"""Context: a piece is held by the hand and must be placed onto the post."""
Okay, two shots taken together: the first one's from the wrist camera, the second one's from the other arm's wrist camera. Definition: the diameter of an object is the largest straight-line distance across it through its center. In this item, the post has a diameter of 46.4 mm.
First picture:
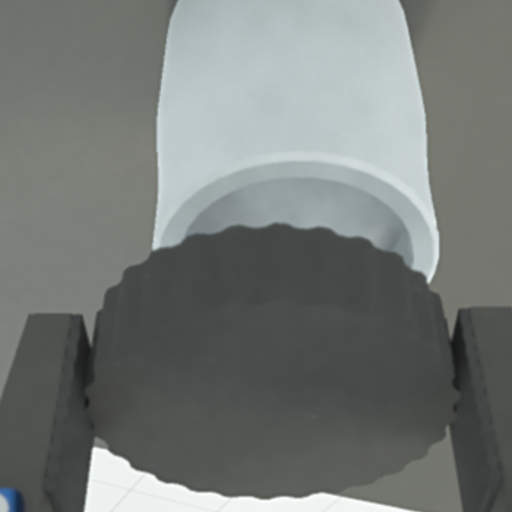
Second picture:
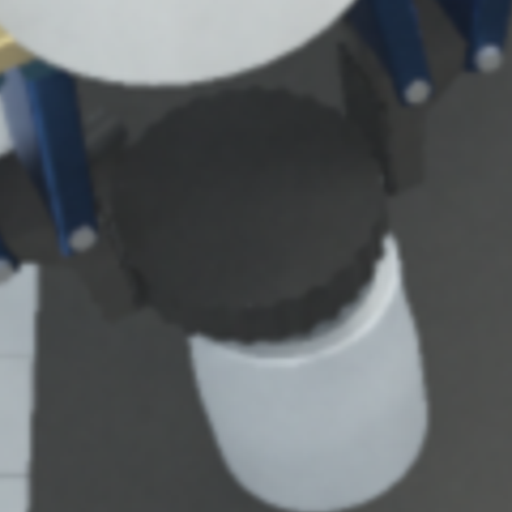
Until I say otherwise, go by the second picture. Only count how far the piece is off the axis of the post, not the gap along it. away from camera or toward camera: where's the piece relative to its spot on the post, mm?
toward camera, 1.4 mm

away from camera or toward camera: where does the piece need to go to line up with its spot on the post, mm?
away from camera, 1.4 mm

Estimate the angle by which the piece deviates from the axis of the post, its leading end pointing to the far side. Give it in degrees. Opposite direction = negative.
2.4

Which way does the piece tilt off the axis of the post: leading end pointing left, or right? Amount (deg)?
left, 0.7°
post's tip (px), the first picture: x=296, y=264
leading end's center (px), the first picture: x=271, y=341
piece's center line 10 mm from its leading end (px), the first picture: x=271, y=398
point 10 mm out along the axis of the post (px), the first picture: x=297, y=312
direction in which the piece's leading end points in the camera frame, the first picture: [-0.01, -0.74, 0.67]
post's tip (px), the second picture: x=285, y=268
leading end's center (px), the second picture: x=256, y=232
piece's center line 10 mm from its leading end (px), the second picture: x=248, y=202
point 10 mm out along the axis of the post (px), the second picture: x=278, y=239
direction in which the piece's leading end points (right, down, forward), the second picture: [0.01, 0.46, 0.89]
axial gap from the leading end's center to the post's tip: 15.2 mm
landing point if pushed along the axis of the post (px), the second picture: x=268, y=278
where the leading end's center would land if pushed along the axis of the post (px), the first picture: x=270, y=266
